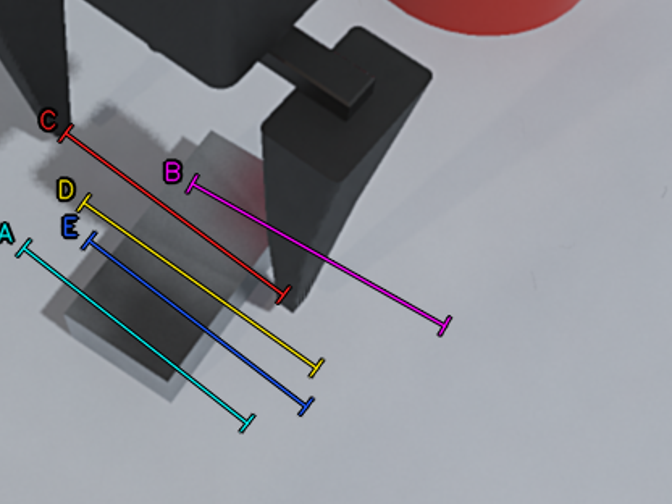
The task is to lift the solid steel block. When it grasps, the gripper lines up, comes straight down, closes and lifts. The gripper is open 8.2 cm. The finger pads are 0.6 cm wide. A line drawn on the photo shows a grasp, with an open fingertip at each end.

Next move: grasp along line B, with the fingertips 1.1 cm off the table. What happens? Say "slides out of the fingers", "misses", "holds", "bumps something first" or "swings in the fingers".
bumps something first
